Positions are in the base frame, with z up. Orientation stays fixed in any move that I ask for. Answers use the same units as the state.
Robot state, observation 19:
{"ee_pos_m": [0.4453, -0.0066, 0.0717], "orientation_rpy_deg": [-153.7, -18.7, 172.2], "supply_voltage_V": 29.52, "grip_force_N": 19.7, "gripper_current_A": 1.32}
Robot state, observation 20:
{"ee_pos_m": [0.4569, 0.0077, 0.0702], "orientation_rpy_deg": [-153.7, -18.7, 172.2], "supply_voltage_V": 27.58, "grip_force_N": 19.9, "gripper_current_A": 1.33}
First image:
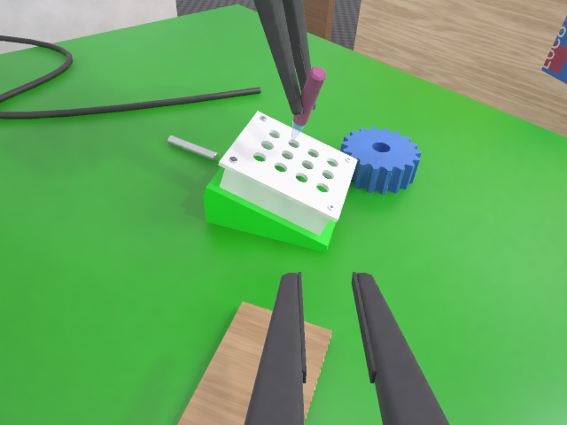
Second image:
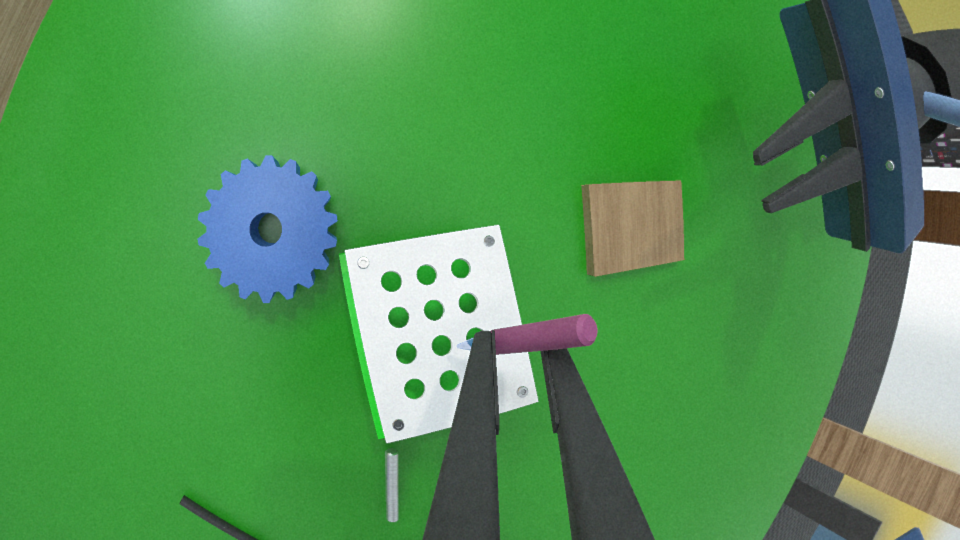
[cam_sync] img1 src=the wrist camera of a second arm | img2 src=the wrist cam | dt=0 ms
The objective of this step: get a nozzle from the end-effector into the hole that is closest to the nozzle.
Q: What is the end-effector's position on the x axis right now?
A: 0.4569
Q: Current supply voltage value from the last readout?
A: 27.58 V
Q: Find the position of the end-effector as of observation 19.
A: [0.4453, -0.0066, 0.0717]
